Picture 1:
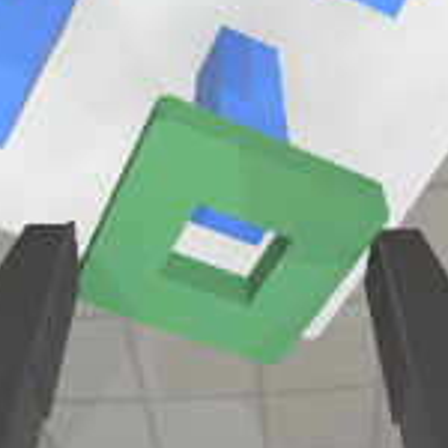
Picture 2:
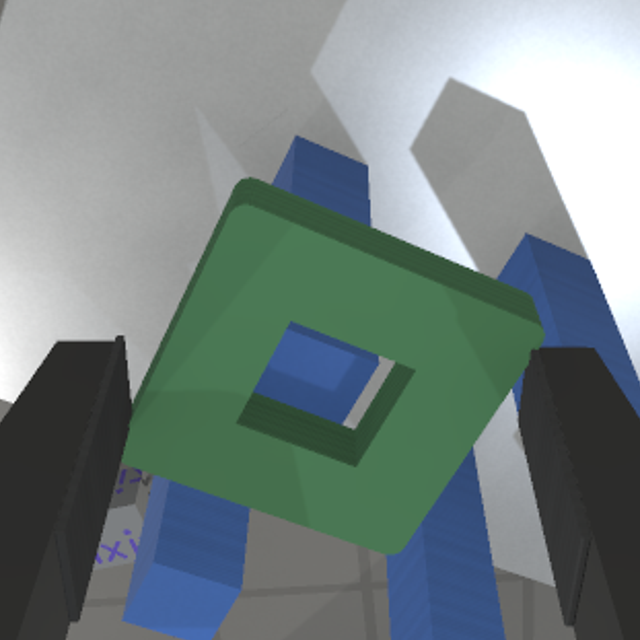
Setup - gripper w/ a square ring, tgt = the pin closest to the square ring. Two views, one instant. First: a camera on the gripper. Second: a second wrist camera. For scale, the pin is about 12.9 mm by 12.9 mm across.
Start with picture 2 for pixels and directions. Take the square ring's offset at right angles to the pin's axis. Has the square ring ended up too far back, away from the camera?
No
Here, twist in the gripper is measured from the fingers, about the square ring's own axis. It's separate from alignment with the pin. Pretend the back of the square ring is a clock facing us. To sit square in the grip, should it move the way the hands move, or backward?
It should move backward, 24°.
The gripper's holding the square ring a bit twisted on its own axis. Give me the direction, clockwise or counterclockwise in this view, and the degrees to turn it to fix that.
Counterclockwise, 24°
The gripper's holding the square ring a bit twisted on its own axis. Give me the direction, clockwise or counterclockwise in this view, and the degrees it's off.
Clockwise, 24°
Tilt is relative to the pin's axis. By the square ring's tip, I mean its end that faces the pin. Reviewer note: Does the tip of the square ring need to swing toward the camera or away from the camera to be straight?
The tip needs to swing 2° toward the camera.
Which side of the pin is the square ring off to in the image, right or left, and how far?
Right, 2 mm
